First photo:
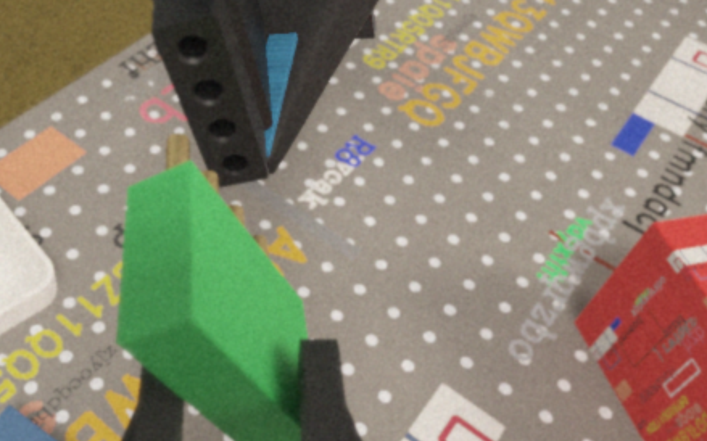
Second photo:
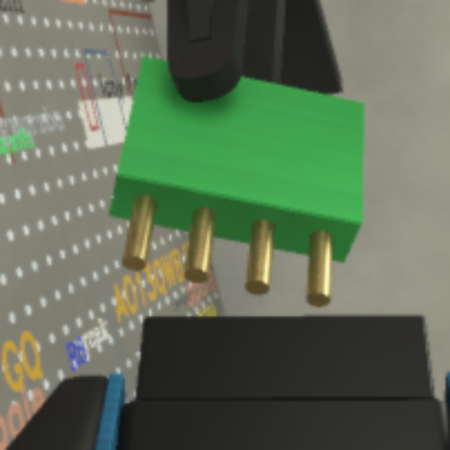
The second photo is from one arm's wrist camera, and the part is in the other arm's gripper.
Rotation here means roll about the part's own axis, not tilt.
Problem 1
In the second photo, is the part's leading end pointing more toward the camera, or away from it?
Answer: Toward

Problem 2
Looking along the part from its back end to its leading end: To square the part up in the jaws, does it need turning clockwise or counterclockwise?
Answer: Clockwise

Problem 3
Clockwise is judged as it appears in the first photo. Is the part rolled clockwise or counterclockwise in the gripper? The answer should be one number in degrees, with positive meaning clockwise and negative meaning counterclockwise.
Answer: -27.5
